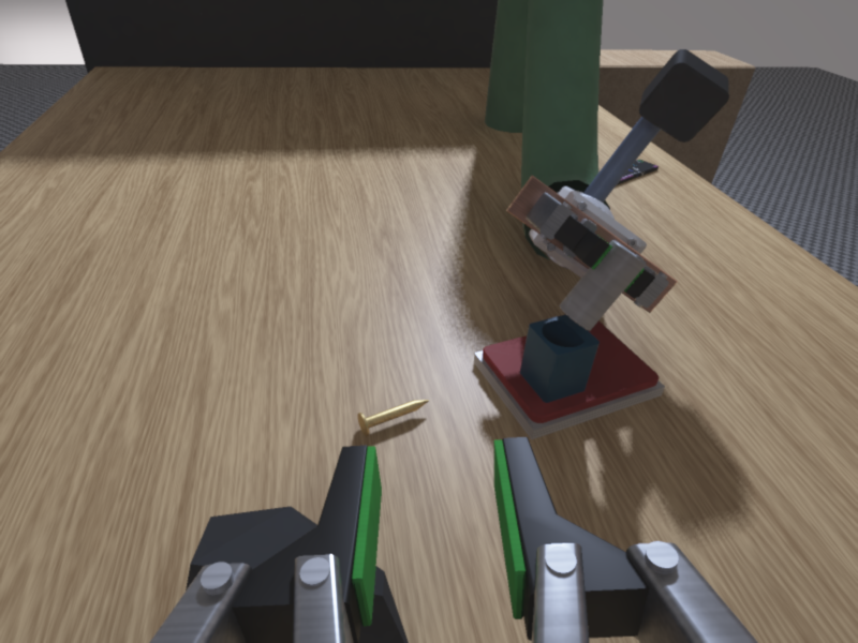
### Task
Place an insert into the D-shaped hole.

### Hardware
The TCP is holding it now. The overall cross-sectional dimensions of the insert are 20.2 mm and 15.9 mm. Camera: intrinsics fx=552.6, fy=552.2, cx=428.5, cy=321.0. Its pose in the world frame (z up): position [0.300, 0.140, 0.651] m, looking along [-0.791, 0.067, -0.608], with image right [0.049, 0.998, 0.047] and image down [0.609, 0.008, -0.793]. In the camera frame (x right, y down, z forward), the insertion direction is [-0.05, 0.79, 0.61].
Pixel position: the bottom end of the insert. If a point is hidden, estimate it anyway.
[576, 318]
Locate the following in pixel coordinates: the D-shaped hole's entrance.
[563, 333]
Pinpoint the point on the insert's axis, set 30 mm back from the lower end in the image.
[618, 267]
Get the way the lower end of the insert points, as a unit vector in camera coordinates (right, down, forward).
[-0.56, 0.77, 0.30]
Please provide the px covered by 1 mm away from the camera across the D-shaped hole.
1.3
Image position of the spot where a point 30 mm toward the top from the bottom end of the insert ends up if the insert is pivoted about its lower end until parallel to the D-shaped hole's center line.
[590, 264]
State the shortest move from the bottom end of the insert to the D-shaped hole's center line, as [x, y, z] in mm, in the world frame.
[2.1, -5.1, 0.0]
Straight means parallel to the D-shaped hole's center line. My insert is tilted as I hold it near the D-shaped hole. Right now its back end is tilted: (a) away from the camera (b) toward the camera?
a
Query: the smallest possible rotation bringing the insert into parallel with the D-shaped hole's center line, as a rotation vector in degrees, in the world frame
[33, 13, 0]
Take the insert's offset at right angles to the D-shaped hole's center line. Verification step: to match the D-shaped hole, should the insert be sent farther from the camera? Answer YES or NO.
NO
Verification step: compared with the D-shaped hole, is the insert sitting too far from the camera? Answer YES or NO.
YES
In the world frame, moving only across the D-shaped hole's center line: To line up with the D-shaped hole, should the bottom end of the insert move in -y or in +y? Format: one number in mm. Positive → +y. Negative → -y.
-5
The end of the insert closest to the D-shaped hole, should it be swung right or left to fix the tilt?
It should be swung right.
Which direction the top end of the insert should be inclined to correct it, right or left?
It should be inclined to the left.
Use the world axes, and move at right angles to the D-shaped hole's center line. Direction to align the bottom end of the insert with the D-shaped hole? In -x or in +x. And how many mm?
+x, 2 mm
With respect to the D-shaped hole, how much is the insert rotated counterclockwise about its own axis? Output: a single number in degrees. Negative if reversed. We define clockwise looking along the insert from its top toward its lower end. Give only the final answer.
-35
